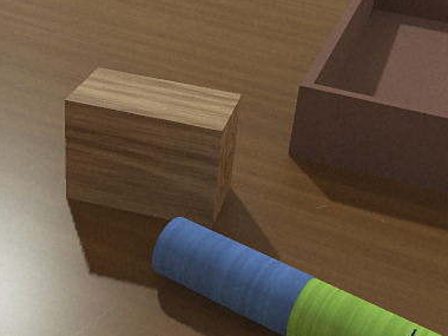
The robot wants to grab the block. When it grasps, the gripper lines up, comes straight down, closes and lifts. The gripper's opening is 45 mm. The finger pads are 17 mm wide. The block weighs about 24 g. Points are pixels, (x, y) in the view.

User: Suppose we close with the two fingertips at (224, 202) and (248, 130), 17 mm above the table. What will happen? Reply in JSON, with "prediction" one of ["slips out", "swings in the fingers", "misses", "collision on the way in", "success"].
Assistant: {"prediction": "success"}
